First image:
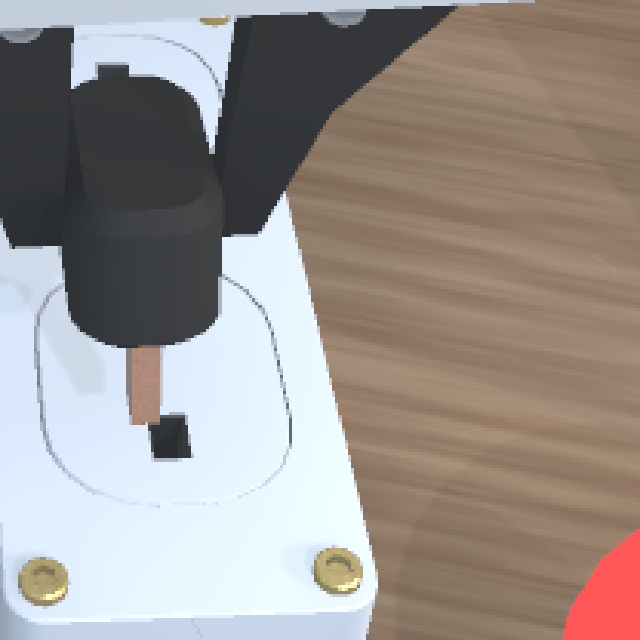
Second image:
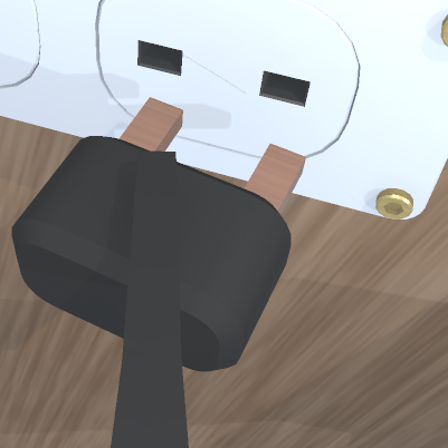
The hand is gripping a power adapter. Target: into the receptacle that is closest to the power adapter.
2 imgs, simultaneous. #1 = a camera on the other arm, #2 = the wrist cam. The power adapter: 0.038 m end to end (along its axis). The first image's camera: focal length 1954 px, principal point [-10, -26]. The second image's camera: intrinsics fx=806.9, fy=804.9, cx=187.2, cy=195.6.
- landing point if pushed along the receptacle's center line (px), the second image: [239, 99]
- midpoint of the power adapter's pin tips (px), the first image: [134, 358]
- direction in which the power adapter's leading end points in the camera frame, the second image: [0.44, -0.70, 0.57]
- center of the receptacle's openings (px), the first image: [159, 377]
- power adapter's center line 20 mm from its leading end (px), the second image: [172, 217]
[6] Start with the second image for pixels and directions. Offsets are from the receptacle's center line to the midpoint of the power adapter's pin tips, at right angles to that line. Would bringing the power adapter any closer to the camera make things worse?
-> No
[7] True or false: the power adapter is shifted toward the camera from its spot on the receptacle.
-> False
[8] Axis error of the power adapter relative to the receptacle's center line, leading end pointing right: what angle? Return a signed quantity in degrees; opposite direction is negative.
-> 8.5
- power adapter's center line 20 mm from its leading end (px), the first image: [134, 246]
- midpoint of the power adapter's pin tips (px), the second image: [226, 132]
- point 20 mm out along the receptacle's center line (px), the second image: [187, 154]
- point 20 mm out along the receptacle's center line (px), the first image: [169, 284]
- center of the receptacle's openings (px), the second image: [221, 73]
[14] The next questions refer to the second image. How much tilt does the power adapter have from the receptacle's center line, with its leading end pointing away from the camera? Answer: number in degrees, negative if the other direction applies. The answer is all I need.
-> -3.8
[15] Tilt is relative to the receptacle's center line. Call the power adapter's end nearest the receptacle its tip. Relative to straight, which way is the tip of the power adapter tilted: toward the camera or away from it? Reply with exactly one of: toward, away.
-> toward
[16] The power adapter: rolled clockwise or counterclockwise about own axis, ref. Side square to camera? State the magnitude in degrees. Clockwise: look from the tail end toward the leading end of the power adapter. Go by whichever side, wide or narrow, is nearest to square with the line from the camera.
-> counterclockwise, 16.7°
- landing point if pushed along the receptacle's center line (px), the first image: [130, 397]
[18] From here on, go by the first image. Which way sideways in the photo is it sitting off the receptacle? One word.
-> left
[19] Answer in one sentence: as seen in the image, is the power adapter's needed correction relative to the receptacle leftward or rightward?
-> Its needed correction is rightward.
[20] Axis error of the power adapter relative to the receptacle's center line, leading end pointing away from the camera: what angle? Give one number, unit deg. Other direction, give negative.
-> -8.5
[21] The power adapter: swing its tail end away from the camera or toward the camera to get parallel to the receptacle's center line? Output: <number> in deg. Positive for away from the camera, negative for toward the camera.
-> -8.5
